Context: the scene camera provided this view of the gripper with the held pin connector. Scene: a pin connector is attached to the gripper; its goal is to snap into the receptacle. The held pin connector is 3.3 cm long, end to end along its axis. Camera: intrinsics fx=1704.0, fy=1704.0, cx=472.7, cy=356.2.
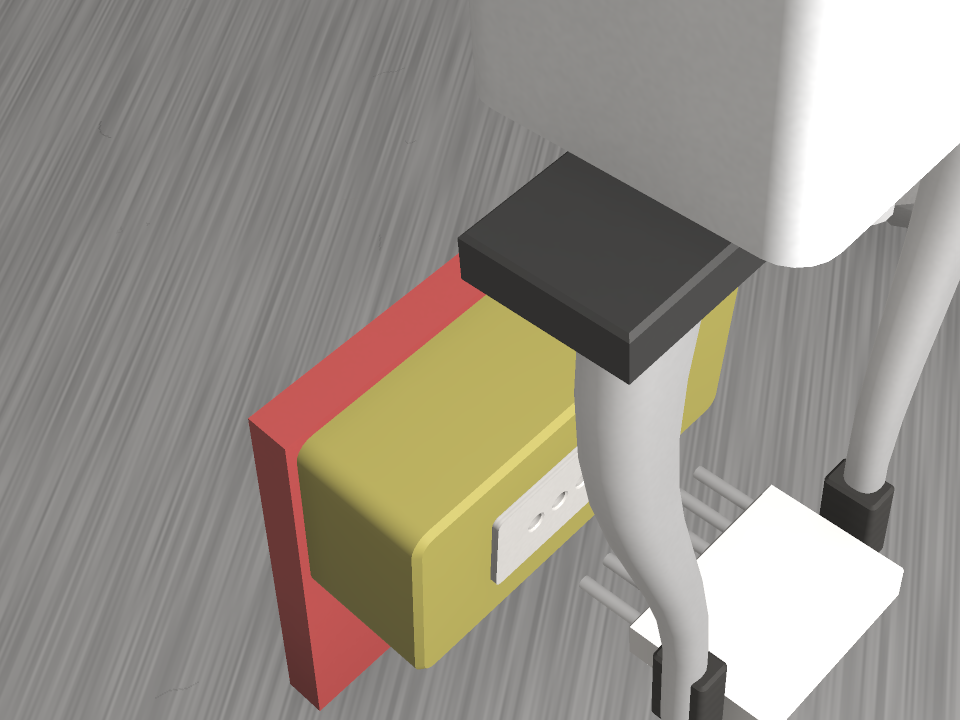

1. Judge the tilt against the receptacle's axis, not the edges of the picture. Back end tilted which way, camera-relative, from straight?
Toward the camera.
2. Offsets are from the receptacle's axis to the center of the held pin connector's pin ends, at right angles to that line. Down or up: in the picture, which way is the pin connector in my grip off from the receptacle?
down
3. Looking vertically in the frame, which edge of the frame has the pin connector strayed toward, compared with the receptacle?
The bottom edge
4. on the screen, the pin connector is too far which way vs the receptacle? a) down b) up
a
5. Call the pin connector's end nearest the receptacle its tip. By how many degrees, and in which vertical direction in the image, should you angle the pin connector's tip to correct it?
3° up
